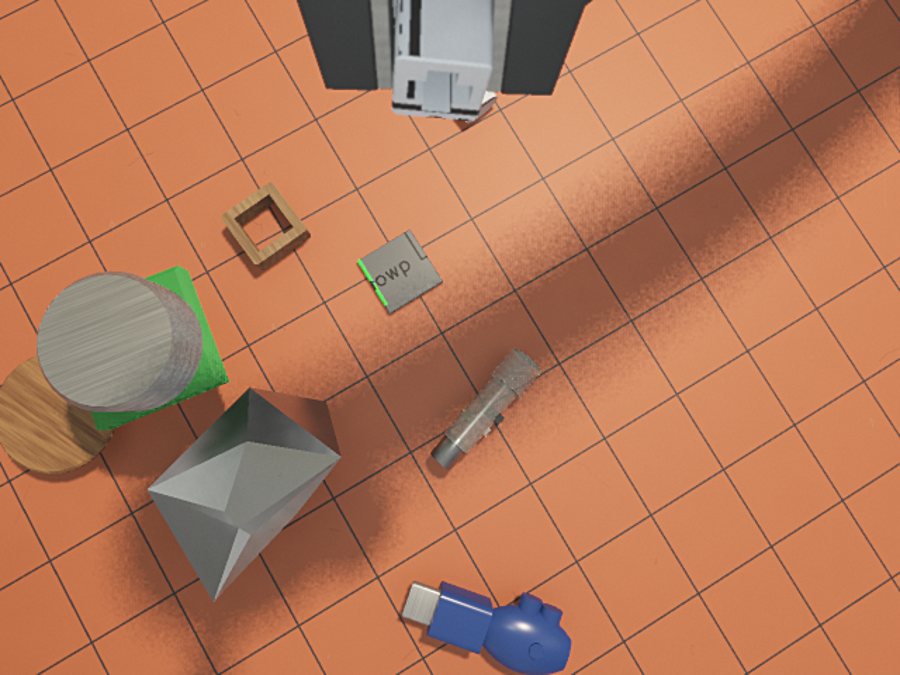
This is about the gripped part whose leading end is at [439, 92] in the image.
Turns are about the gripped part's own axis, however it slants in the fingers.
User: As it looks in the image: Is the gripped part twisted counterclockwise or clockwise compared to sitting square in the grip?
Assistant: Clockwise
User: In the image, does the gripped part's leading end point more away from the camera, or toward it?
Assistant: Toward
